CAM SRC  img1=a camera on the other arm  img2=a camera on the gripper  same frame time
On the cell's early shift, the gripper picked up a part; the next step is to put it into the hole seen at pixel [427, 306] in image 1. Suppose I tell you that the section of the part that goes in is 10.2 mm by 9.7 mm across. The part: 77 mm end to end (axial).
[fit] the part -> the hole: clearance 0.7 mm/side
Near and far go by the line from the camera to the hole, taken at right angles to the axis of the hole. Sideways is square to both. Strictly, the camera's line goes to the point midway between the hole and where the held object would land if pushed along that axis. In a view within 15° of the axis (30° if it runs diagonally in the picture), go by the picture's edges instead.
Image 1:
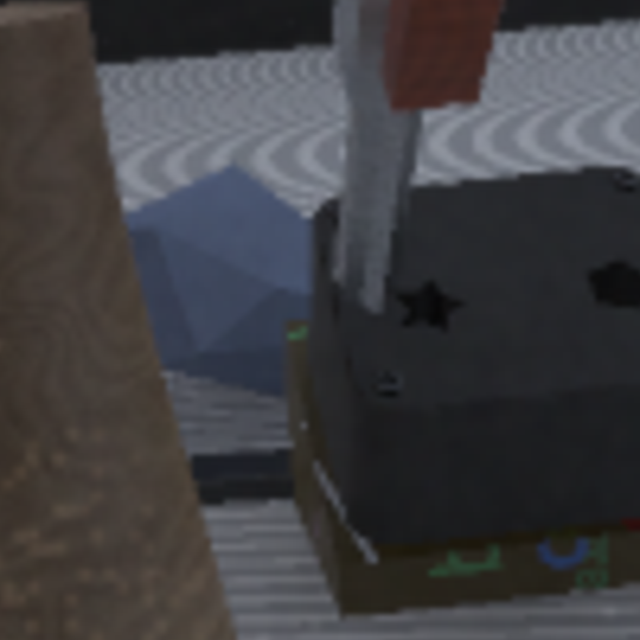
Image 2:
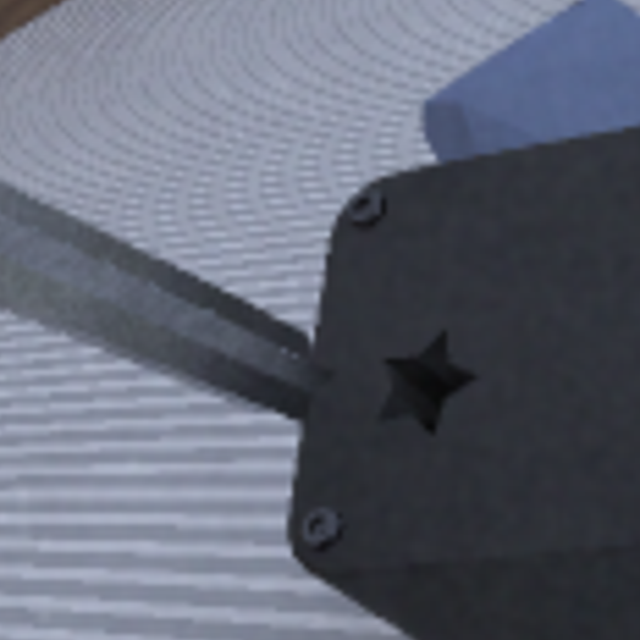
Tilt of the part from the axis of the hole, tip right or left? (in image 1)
left
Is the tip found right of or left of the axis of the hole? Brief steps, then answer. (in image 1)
Tip at (363, 289), hole at (427, 306)
Gap along the axis ≈ 7.4 mm
Pushed straight in, it lands at (361, 320)
Its miss has a component of 64.5 px left
Scale that way ≈ 6.21 px/mm
Offset = 64.5 / 6.21 = 10.4 mm
So: left
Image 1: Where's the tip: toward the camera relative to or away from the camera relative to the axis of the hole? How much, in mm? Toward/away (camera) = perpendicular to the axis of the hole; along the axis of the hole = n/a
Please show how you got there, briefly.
Image 1: tip at (363, 289), hole at (427, 306)
Image 2: tip at (294, 381), hole at (422, 384)
Let g be the gap along the axis, d the offset away from image 1's camera, and s the offset to the right in image 1
s ≈ -10.4 mm
In image 1 it looks 1.6 mm out along the axis: 0.68 g + 0.73 d + 0.02 s = 1.6
In image 2 it looks 8.8 mm across the axis (down is positive): -0.88 d - 0.47 s = 8.8
Solving: g = 7.4 mm, d = -4.4 mm
So: 4.4 mm toward
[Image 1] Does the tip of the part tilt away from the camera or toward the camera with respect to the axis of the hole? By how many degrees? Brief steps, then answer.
If it were straight, the part would be seen about 43° from end-on
It's seen about 33° from end-on
Its rear end leans 43 - 33 = 10° toward the camera, so its tip points away from the camera
So: 10 deg away
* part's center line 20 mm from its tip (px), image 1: (372, 216)
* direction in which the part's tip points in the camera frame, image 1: [0.05, 0.56, 0.83]
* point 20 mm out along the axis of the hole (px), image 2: (324, 296)
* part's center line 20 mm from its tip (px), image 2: (178, 328)
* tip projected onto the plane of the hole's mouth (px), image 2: (330, 410)
